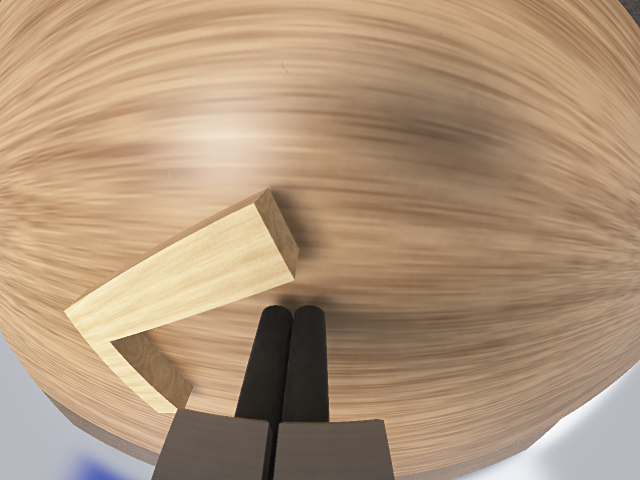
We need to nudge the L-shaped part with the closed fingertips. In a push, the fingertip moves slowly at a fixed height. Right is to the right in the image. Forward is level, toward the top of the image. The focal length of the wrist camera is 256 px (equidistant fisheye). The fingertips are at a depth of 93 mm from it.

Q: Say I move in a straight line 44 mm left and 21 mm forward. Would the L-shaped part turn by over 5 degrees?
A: Yes.

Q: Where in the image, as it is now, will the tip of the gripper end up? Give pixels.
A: [174, 274]
